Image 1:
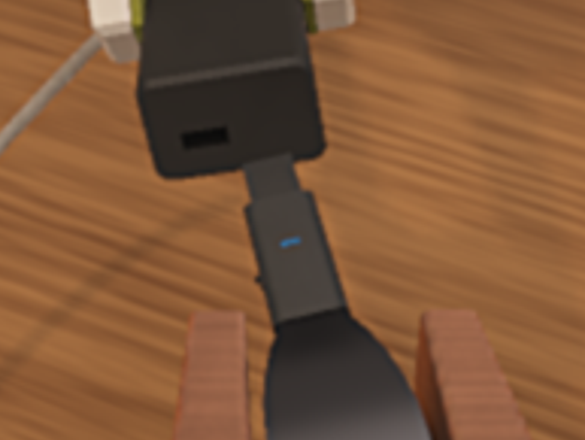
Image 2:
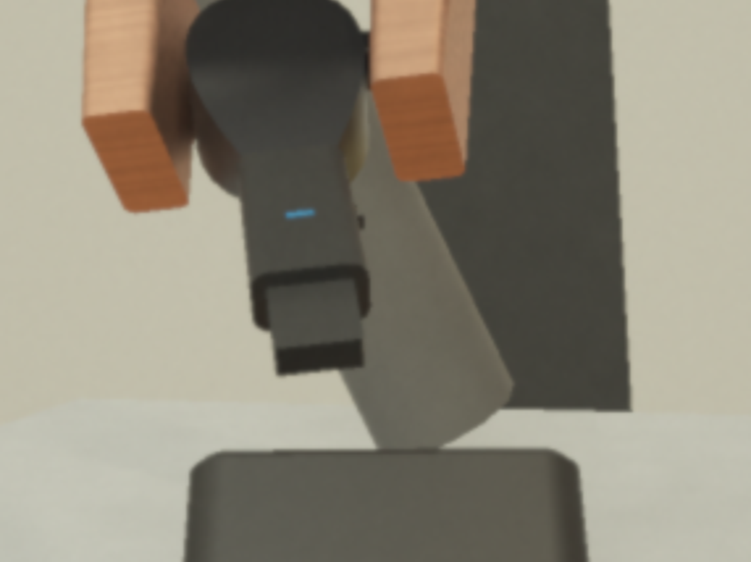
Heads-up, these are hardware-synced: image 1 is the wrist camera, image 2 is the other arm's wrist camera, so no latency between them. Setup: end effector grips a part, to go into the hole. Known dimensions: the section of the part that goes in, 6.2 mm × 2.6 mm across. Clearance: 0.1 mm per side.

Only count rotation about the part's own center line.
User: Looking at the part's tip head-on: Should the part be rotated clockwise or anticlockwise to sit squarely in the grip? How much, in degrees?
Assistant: anticlockwise, 8°
